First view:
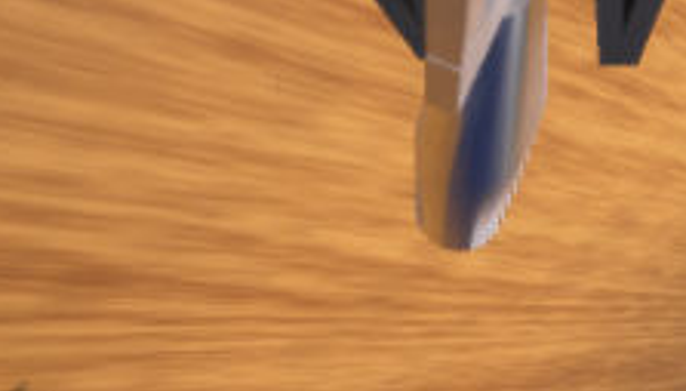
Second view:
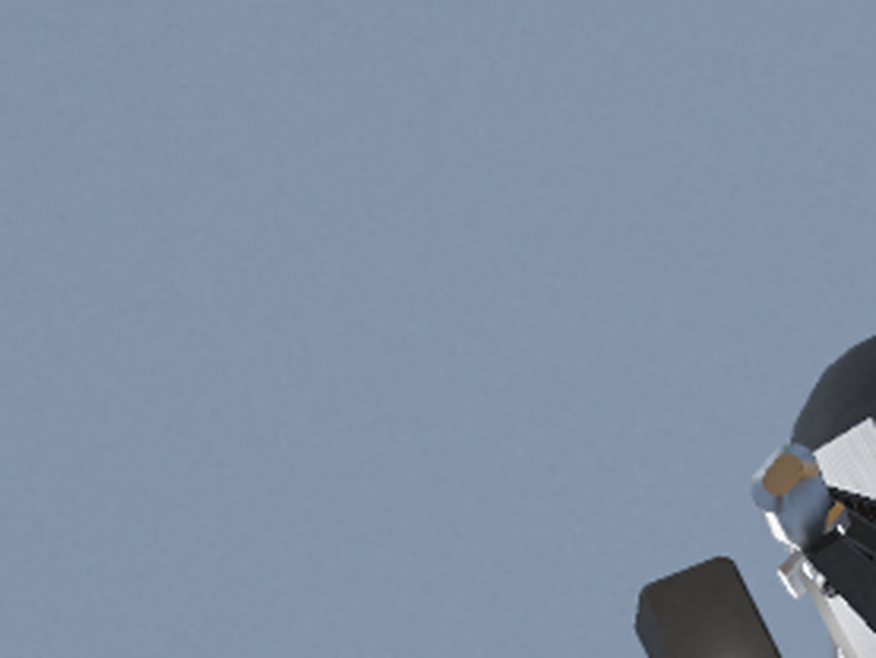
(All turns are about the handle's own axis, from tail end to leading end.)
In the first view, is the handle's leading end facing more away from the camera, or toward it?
away
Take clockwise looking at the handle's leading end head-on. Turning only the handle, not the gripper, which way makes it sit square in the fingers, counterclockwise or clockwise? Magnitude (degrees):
clockwise, 21°
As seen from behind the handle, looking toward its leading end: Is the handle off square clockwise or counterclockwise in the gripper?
clockwise
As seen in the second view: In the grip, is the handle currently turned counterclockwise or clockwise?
counterclockwise
